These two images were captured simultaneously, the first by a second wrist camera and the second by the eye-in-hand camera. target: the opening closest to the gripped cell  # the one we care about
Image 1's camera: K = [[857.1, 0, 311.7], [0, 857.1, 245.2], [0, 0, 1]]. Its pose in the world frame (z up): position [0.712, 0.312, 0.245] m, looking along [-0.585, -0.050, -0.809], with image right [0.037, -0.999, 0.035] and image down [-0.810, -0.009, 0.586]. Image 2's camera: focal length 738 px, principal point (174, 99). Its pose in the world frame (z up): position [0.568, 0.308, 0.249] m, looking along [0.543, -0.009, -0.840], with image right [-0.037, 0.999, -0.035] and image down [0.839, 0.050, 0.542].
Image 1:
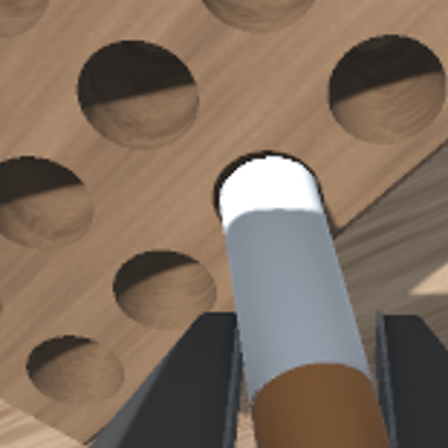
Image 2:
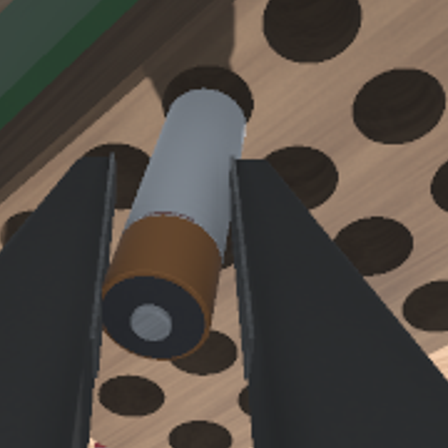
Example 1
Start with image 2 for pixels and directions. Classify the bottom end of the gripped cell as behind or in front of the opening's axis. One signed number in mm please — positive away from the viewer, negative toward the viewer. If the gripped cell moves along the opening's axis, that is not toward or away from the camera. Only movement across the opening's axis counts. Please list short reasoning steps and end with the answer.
Image 2: tip at (206, 123), opening at (207, 105)
Image 1: tip at (268, 196), opening at (267, 199)
Let g be the gap along the axis, d the offset away from image 2's camera, and s the offset to the right in image 2
s ≈ -0.3 mm
In image 2 it looks 3.3 mm out along the axis: 0.55 g + 0.84 d = 3.3
In image 1 it looks -0.5 mm out along the axis: 0.54 g - 0.84 d + 0.06 s = -0.5
Solving: g = 2.6 mm, d = 2.2 mm
=> +2.2
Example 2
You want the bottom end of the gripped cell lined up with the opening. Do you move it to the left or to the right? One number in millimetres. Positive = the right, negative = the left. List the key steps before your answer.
Tip at (206, 123), opening at (207, 105)
Gap along the axis ≈ 2.7 mm
Pushed straight in, it lands at (206, 115)
Its miss has a component of 1.4 px to the left
Scale that way ≈ 5.47 px/mm
Offset = 1.4 / 5.47 = 0.3 mm
=> +0.3
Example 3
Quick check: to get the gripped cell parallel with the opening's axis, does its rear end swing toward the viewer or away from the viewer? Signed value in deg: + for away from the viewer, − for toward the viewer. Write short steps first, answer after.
If it were straight, the gripped cell would be seen about 35° from end-on
It's seen about 29° from end-on
Its rear end leans 35 - 29 = 6° toward the viewer, so its tip points away from the viewer
=> +6
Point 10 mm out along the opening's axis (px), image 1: (267, 237)
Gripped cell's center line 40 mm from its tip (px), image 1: (316, 415)
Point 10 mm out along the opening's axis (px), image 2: (207, 137)
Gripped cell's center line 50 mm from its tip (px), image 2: (152, 319)
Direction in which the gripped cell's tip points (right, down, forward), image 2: [0.17, -0.45, 0.88]
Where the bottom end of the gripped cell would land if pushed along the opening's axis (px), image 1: (268, 186)
